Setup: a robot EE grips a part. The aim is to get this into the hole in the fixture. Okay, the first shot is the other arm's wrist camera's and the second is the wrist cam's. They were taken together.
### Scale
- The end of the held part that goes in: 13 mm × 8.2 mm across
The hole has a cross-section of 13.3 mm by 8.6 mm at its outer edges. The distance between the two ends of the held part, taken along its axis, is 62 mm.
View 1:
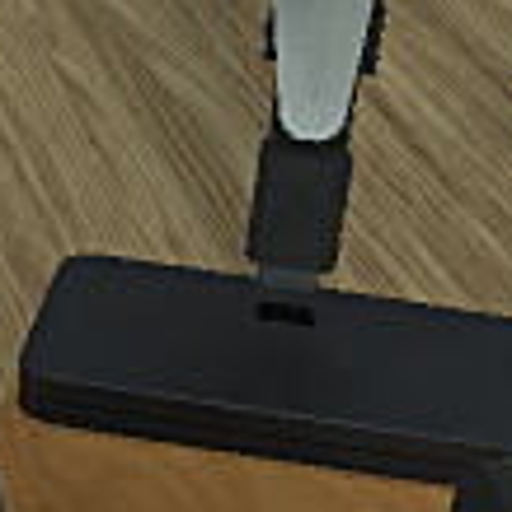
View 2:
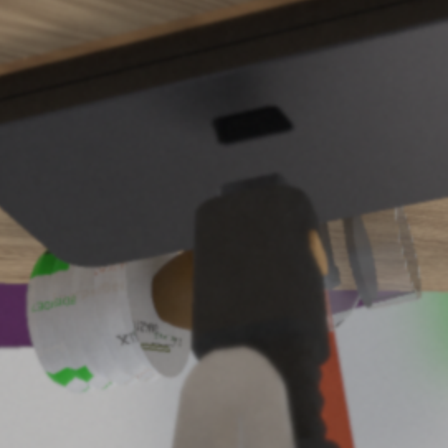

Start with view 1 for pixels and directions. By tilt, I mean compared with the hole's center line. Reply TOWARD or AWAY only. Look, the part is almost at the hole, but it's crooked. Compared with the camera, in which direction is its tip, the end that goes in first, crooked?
TOWARD
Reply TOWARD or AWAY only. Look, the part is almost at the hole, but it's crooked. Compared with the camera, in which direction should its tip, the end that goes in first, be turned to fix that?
AWAY
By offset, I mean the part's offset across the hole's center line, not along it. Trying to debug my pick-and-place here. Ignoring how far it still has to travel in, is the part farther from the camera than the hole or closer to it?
Closer
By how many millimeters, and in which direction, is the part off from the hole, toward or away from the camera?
5.5 mm toward the camera
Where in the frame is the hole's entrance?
[285, 313]
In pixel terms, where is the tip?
[286, 284]
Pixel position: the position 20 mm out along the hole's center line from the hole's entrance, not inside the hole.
[300, 230]
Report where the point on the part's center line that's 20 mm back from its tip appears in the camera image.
[300, 192]
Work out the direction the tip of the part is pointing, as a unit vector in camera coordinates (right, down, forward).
[-0.09, 0.93, 0.37]
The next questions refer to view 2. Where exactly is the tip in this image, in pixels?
[256, 192]
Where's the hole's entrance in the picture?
[250, 125]
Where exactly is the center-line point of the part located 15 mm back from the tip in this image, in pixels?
[259, 267]
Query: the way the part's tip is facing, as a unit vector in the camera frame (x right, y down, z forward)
[-0.04, -0.71, 0.70]
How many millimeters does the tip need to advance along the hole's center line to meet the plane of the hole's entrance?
9.8 mm
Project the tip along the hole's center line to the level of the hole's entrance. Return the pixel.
[252, 143]
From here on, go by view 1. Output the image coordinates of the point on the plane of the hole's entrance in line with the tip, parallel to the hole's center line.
[279, 324]
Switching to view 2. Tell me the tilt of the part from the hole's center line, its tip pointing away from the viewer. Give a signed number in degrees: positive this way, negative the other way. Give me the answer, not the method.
9
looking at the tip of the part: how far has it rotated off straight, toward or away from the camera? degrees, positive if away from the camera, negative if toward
+9°
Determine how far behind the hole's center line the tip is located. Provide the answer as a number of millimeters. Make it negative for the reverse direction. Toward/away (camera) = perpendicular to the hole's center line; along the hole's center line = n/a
5.6
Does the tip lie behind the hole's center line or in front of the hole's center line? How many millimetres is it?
5.6 mm behind
